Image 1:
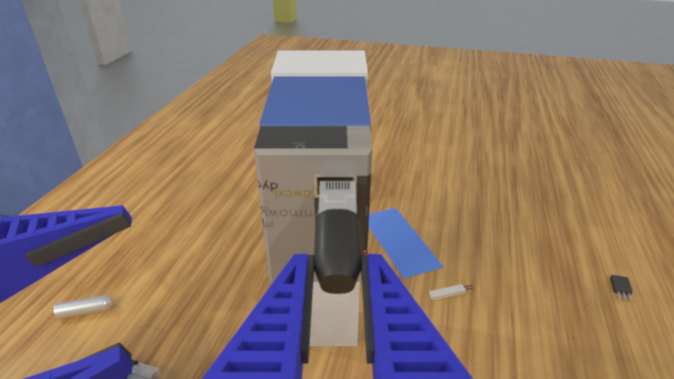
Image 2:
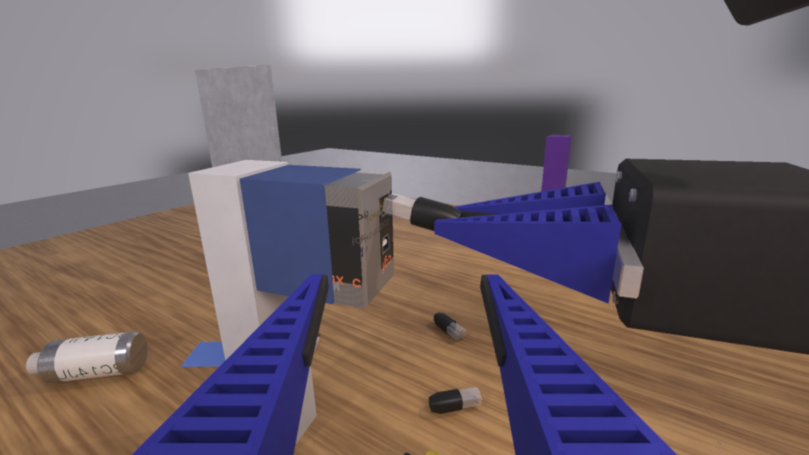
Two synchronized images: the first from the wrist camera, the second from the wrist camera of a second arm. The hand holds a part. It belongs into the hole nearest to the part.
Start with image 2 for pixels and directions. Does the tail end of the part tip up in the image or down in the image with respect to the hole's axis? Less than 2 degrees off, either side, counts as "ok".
down
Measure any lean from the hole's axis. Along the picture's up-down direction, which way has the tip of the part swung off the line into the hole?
Upward
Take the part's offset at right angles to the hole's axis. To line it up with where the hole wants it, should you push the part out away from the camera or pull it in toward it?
Pull in
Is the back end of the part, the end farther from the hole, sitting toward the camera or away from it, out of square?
Away from it
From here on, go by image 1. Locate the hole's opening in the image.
(335, 186)
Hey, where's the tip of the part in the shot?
(337, 187)
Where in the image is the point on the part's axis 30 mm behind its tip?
(337, 262)
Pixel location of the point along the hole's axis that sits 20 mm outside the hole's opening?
(334, 223)
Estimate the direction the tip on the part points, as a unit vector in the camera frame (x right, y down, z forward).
[0.00, -0.73, 0.69]
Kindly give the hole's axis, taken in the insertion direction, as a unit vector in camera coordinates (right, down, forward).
[0.00, -0.58, 0.82]
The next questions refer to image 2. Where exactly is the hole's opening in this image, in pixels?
(384, 202)
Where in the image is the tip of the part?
(387, 202)
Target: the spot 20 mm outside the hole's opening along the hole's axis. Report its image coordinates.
(422, 205)
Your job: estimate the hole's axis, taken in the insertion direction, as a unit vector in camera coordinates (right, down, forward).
[-0.94, -0.10, 0.32]
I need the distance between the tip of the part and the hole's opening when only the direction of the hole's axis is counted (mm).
1 mm
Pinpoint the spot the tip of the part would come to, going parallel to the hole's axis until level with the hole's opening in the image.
(385, 201)
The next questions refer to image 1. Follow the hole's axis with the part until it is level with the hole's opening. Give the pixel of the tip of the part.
(337, 186)
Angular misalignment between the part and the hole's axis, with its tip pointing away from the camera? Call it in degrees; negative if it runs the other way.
-11
